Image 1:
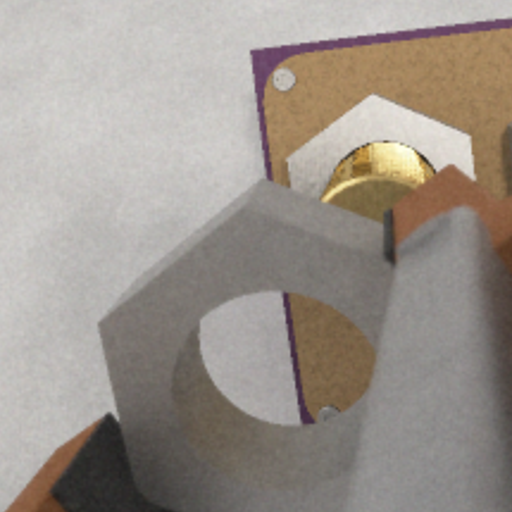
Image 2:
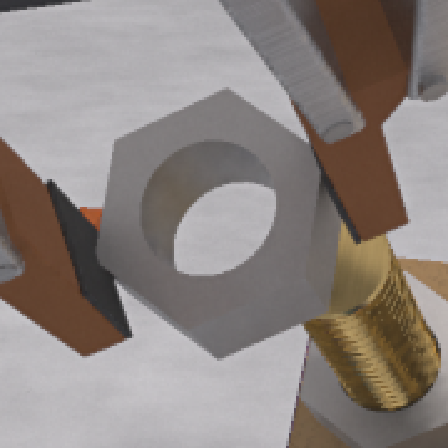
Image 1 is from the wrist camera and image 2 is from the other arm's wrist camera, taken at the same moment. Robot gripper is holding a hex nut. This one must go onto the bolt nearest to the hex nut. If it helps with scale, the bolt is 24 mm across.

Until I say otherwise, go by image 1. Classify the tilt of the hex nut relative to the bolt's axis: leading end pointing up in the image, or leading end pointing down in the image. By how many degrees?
Up, 3.1 degrees

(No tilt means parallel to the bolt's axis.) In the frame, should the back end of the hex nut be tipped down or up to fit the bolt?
up

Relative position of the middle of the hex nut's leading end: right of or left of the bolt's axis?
Left

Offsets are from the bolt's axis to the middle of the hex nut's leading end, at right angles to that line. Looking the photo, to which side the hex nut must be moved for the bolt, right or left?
Right

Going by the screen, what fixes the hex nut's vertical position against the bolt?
Bring it higher

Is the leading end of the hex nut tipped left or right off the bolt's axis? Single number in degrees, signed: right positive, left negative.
-1.5
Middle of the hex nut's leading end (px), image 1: [291, 340]
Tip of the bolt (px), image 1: [378, 250]
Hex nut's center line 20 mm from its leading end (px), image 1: [278, 393]
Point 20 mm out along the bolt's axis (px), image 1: [375, 276]
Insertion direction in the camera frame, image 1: [0.01, -0.04, 1.00]
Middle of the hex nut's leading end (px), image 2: [237, 245]
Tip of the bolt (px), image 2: [332, 262]
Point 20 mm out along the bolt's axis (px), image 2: [309, 222]
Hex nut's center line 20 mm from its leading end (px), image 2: [208, 208]
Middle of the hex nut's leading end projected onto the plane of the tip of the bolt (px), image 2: [267, 288]
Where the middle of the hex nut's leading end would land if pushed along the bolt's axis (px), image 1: [305, 303]
